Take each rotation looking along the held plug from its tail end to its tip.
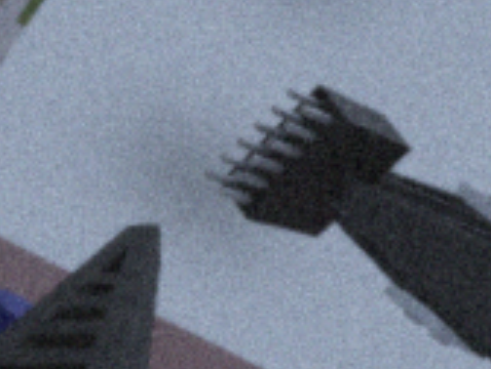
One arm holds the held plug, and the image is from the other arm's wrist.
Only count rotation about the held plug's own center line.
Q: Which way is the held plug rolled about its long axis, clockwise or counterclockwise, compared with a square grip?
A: counterclockwise
